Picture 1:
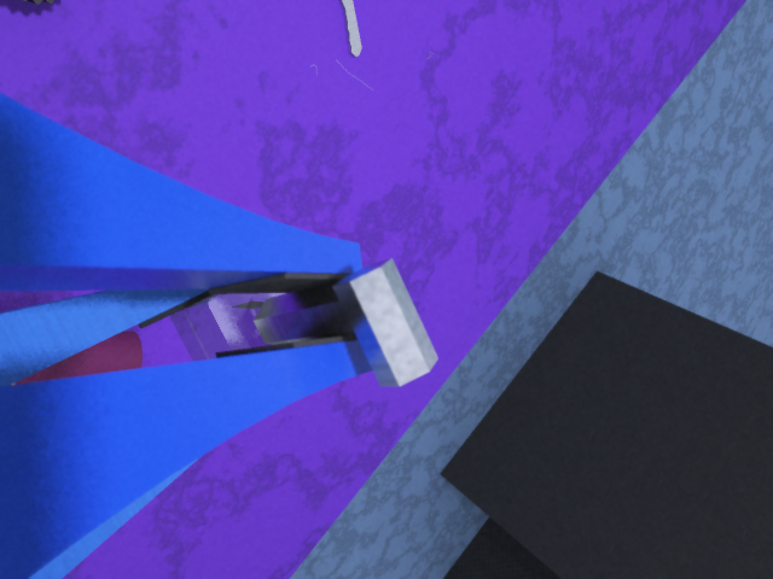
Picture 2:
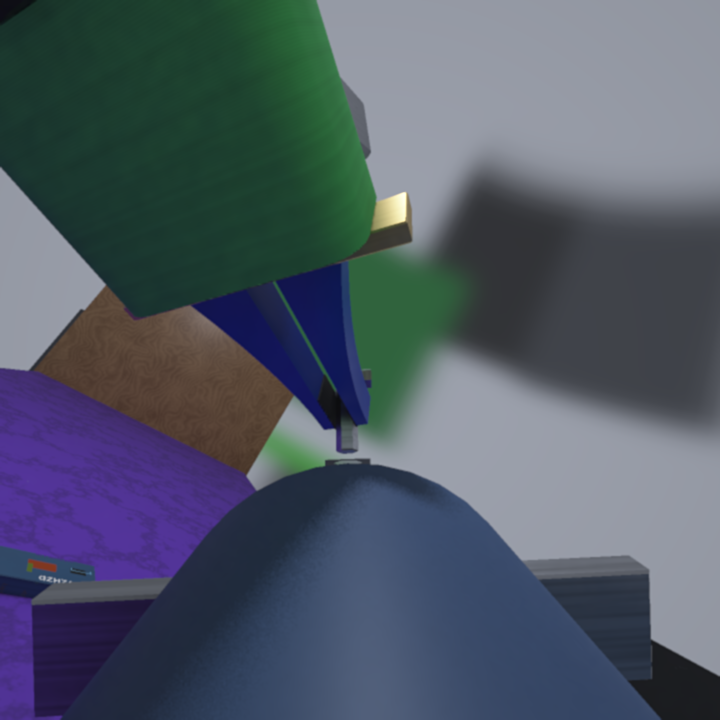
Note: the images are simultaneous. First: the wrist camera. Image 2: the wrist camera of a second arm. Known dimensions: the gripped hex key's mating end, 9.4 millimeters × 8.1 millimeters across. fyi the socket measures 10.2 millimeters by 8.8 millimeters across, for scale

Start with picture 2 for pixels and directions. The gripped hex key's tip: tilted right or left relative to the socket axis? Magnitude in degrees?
0°
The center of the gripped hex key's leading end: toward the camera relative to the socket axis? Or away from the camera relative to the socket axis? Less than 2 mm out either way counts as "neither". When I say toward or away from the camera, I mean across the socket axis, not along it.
neither
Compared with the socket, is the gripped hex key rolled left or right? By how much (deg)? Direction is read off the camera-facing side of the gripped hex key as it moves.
0°
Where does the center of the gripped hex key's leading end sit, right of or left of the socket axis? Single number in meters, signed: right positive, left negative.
0.0000
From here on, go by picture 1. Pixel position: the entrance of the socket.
[265, 324]
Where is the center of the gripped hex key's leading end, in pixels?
[276, 322]
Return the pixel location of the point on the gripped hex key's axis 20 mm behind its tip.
[330, 310]
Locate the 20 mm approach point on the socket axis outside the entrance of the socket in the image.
[317, 314]
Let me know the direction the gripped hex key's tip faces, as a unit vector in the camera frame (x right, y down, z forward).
[-0.57, 0.13, 0.81]
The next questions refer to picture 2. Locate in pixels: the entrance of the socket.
[347, 462]
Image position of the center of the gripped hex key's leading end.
[347, 452]
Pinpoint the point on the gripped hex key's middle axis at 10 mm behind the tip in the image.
[346, 428]
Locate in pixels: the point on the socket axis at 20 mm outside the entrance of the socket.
[346, 415]
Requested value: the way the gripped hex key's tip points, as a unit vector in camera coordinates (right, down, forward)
[0.04, 0.90, -0.43]
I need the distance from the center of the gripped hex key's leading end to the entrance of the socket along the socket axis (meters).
0.0044
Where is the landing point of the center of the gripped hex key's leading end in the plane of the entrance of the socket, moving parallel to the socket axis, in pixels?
[347, 462]
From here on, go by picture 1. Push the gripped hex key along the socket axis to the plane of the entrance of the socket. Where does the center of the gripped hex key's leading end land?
[265, 324]
